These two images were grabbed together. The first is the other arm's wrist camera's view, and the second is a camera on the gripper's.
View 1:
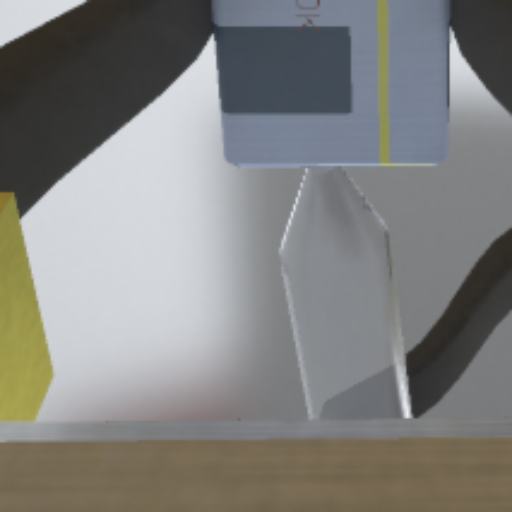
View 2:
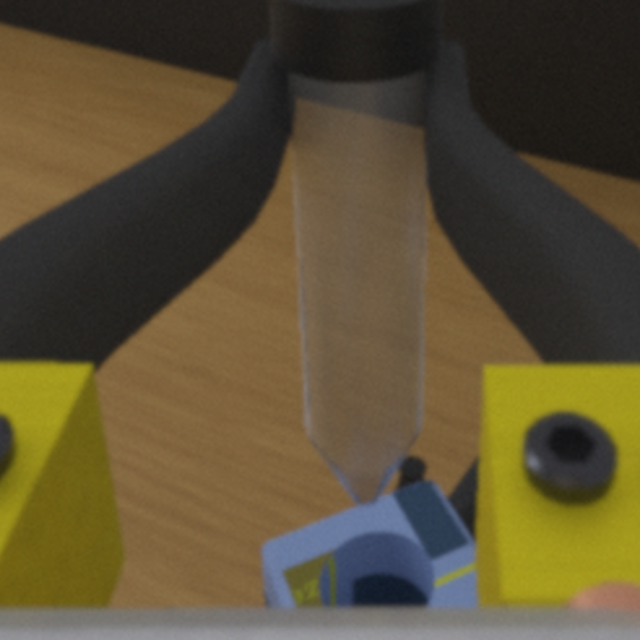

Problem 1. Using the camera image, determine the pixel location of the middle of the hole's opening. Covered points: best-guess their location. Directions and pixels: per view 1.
(354, 95)

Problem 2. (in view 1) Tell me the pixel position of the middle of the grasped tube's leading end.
(322, 163)

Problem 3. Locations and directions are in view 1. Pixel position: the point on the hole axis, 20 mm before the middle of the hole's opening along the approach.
(357, 201)

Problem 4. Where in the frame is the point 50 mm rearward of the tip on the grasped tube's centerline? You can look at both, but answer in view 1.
(357, 389)

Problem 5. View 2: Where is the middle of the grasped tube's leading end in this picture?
(366, 494)

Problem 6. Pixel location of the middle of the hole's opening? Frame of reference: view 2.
(377, 579)

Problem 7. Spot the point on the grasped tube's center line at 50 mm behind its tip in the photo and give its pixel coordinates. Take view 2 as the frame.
(361, 241)

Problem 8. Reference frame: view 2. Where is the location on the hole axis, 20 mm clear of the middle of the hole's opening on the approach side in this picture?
(376, 480)

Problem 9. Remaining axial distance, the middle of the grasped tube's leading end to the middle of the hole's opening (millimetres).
12.3 mm

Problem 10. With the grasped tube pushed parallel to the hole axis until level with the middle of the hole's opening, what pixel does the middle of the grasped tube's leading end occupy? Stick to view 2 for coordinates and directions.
(367, 553)

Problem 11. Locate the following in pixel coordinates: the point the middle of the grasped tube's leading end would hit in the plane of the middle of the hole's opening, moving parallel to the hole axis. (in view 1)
(319, 96)

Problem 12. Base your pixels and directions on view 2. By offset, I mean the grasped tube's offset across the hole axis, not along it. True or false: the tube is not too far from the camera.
False

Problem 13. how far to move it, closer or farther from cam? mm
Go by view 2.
closer, 5.2 mm

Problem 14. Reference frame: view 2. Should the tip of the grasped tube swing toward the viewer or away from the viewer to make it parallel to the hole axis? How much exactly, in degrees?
toward, 6°

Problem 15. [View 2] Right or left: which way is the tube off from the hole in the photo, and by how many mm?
Left, 1.6 mm

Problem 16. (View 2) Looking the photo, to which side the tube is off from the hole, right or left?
Left

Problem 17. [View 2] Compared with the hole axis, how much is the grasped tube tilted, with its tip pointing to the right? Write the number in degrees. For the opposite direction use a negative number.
0

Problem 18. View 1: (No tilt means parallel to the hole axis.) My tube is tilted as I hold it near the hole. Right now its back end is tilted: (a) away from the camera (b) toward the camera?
a

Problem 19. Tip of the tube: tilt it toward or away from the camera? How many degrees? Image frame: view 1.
Away, 2°
